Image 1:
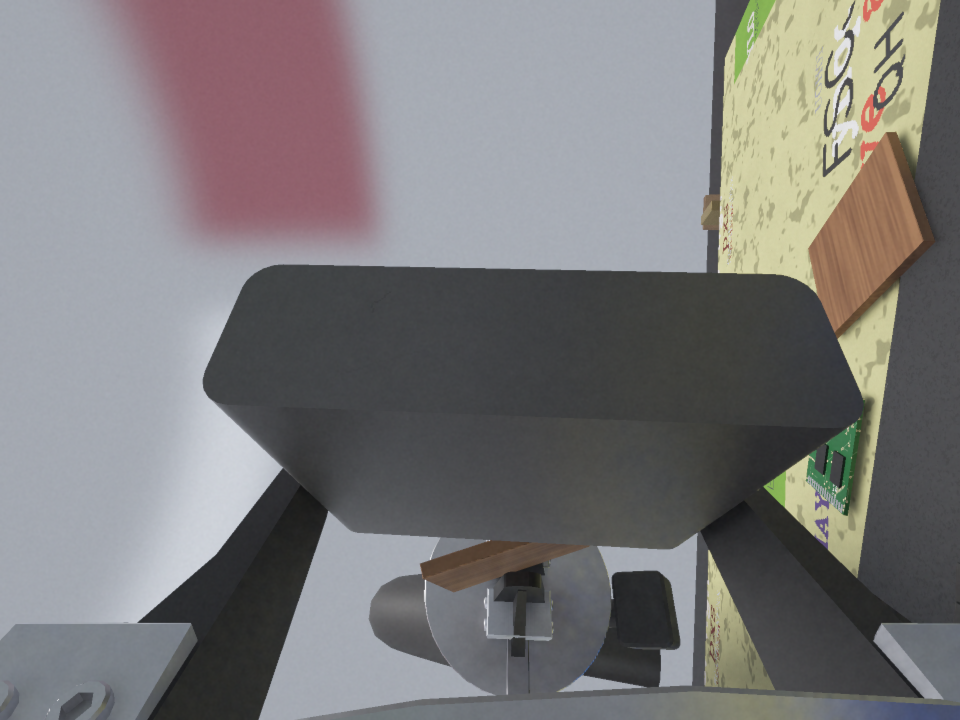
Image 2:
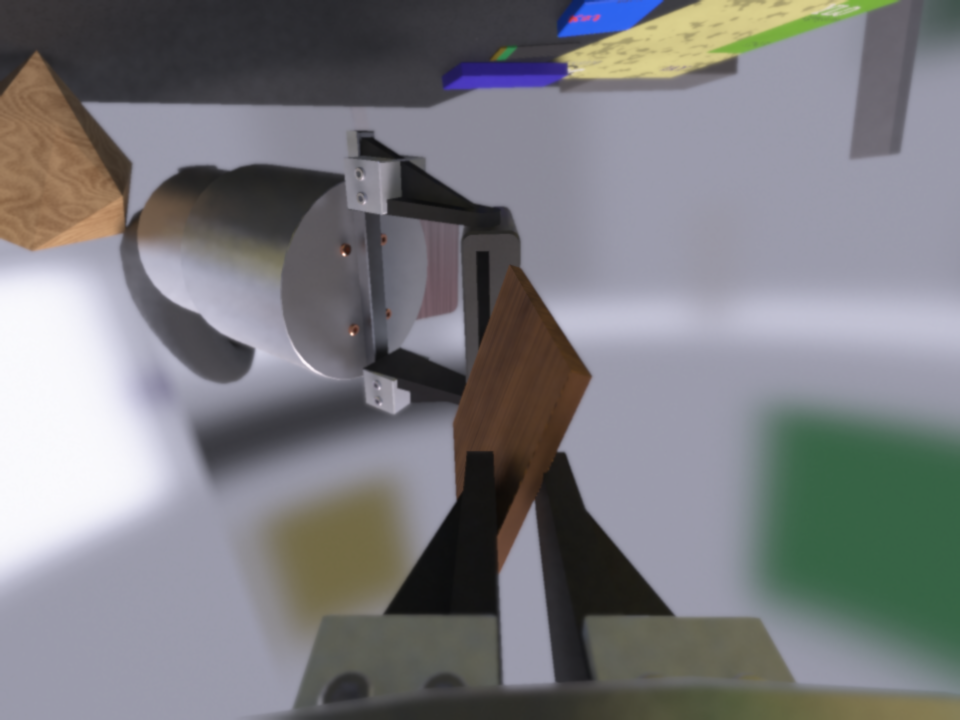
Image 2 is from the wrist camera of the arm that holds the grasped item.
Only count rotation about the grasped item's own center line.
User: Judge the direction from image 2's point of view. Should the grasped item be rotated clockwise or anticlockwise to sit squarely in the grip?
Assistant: anticlockwise
